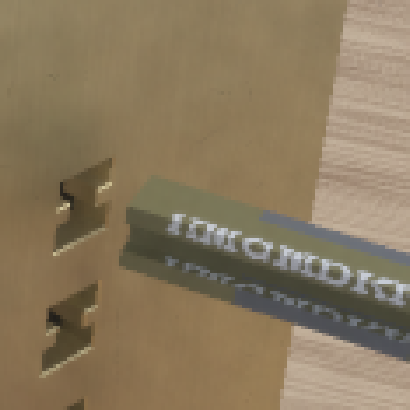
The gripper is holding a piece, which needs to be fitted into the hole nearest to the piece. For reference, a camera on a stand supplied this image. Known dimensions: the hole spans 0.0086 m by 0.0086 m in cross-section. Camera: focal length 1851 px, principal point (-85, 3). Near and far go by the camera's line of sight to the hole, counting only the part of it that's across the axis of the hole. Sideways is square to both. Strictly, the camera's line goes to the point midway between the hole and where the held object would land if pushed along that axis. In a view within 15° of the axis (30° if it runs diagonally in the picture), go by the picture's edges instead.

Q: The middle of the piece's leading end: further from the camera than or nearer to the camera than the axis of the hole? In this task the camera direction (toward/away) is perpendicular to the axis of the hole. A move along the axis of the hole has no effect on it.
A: Further
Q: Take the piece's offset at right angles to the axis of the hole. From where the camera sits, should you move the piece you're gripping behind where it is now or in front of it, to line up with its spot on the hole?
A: In front
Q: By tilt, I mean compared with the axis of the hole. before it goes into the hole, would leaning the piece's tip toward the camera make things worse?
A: yes
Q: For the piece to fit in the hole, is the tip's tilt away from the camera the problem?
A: No
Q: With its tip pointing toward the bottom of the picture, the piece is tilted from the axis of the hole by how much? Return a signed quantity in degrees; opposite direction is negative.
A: +10
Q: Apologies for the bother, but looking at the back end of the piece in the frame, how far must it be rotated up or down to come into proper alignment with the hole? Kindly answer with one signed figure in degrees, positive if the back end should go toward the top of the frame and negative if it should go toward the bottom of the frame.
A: -10°
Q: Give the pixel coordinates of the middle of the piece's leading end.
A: (135, 220)
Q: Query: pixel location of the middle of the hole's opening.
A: (84, 205)
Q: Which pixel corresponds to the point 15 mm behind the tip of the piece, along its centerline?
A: (270, 263)
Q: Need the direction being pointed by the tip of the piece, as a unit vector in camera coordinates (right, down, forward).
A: [-0.89, -0.25, 0.38]
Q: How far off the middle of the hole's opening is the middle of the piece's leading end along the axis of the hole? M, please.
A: 0.0047 m
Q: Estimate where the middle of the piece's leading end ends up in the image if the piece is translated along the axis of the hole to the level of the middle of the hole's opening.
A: (101, 202)
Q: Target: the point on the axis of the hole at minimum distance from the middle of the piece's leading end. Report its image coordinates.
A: (118, 223)
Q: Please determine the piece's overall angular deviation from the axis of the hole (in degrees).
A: 19
